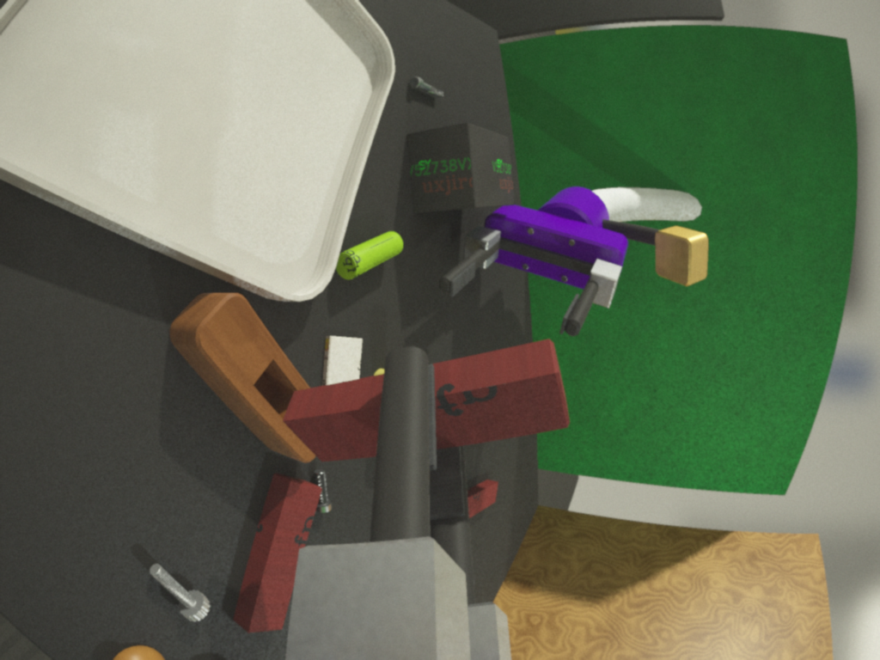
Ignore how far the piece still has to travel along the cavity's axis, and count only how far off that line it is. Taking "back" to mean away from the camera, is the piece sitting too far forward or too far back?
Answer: too far forward
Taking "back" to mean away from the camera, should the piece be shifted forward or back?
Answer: back
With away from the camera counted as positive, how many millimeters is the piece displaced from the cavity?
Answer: -9 mm
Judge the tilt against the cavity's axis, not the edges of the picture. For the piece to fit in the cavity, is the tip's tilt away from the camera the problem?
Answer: No
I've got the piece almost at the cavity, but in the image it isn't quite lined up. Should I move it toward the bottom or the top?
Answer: top
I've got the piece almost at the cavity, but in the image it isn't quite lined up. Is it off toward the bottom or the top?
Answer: bottom
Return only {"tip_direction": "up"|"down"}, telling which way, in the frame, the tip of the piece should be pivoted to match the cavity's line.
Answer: {"tip_direction": "up"}
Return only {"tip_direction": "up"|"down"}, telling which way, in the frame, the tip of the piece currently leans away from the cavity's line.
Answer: {"tip_direction": "down"}
